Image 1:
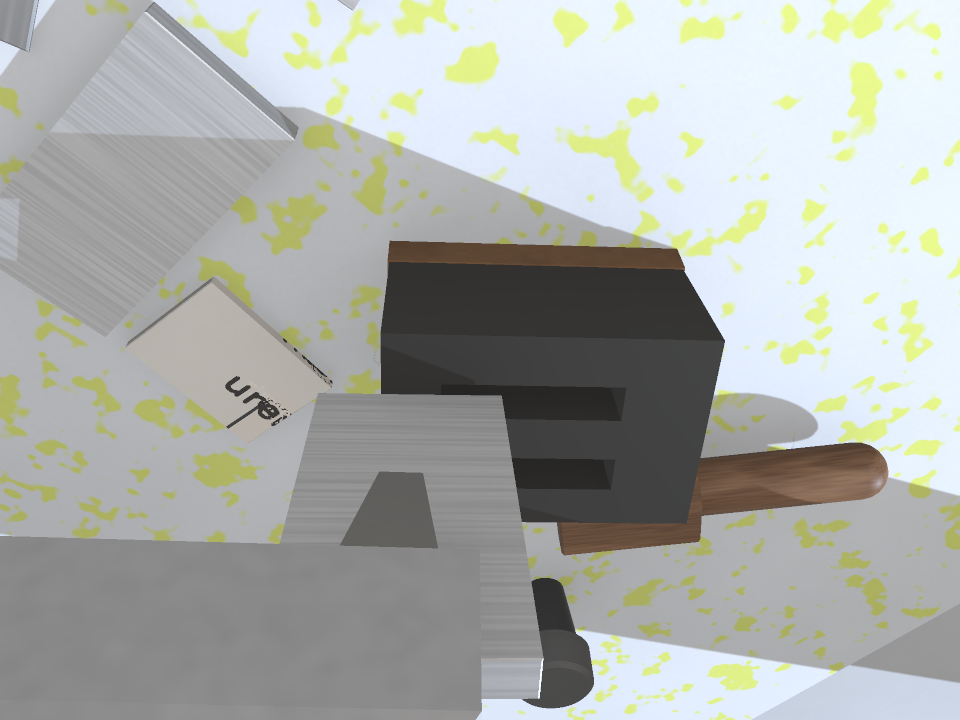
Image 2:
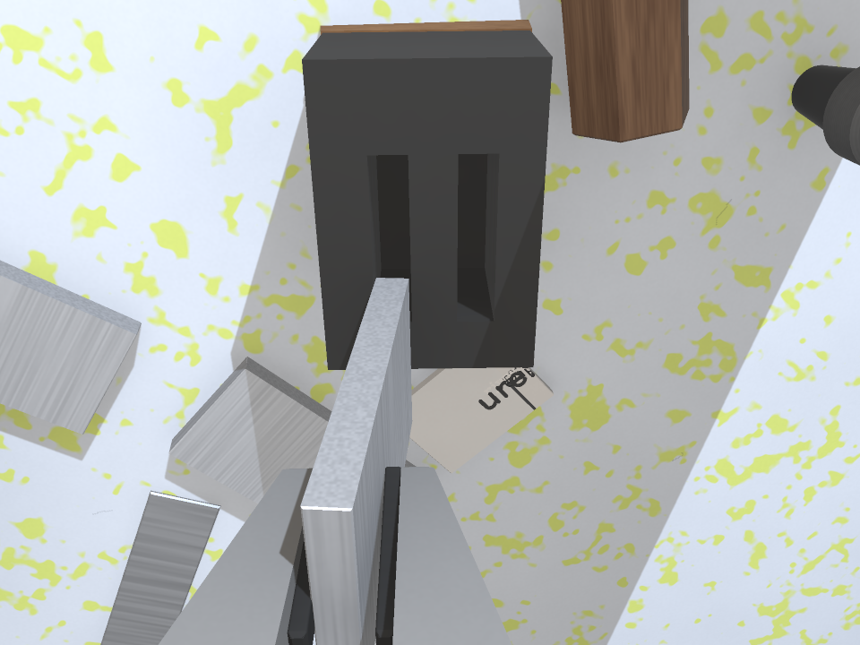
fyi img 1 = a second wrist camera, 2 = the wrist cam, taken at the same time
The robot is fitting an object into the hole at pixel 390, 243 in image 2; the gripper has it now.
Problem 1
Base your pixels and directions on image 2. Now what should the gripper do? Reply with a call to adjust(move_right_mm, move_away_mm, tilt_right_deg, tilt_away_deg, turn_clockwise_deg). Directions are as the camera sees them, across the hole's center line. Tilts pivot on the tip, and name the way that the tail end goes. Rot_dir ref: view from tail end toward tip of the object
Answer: adjust(-2.1, -18.9, 5, 0, 0)
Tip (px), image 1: (410, 409)
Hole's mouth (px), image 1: (532, 402)
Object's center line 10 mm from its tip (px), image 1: (408, 442)
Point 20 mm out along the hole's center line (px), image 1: (546, 482)
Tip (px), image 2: (395, 352)
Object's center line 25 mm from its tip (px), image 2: (374, 440)
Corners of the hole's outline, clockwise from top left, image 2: (366, 155), (408, 154), (412, 322), (375, 322)
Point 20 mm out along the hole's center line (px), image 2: (385, 299)
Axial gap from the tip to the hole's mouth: 2 mm
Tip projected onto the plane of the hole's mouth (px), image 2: (395, 346)
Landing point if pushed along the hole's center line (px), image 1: (410, 401)
